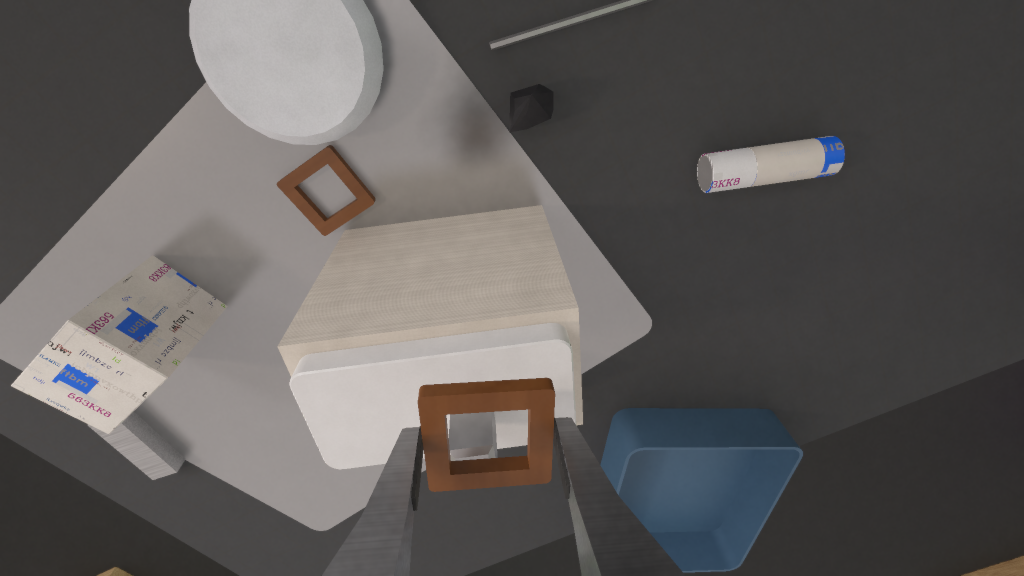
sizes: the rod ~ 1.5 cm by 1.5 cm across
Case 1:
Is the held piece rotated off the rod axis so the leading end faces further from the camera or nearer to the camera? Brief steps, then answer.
If it were straight, the held piece would be seen about 47° from end-on
It's seen about 45° from end-on
Its rear end leans 47 - 45 = 2° nearer to the camera, so its leading end points further from the camera
=> further
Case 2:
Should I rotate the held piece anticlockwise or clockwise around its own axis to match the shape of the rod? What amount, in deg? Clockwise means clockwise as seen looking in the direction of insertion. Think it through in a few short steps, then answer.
Across its leading end, its midline runs from (424,434) to (550,425)
Matched to the rod, that would run from (425,438) to (550,421)
So it's rolled about 6° clockwise
=> anticlockwise, 6 degrees
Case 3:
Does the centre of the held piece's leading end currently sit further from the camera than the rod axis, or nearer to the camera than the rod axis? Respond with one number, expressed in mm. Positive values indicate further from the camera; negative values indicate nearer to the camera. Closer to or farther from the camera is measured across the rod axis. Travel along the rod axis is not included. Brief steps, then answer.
Leading end at (488,429), rod at (473,467)
Gap along the axis ≈ 8.8 mm
Pushed straight on, it lands at (487,408)
Its miss has a component of 58.8 px nearer to the camera
Scale that way ≈ 2.18 px/mm
Offset = 58.8 / 2.18 = 27.0 mm
=> -27.0
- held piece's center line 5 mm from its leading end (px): (488,442)
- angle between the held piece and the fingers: 0 degrees
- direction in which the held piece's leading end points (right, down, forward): [-0.08, -0.47, 0.88]
